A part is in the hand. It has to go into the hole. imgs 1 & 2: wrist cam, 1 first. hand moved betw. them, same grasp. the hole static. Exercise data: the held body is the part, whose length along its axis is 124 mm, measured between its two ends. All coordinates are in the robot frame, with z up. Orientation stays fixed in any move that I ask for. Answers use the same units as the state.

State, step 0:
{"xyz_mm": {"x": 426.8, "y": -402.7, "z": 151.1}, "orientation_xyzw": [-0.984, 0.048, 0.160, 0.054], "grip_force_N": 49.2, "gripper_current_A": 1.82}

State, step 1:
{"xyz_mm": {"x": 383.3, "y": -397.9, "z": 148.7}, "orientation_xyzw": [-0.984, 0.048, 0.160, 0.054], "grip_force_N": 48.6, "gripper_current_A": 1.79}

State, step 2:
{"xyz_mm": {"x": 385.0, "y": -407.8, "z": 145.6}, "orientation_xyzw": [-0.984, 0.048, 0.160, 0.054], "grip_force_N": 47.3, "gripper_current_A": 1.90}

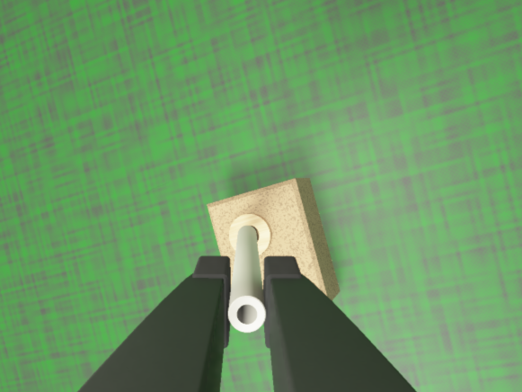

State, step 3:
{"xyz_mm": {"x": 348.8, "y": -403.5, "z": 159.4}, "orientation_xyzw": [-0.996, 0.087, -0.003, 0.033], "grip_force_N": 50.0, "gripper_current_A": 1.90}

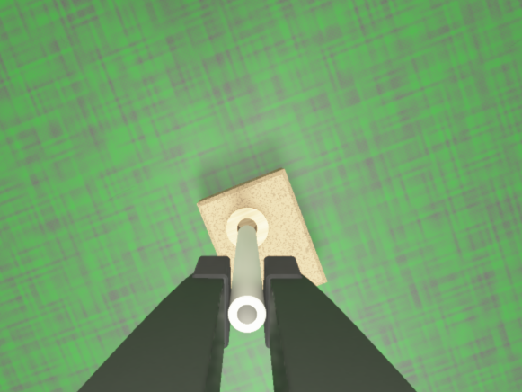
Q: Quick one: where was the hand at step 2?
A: {"x": 385.0, "y": -407.8, "z": 145.6}
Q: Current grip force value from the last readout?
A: 50.0 N
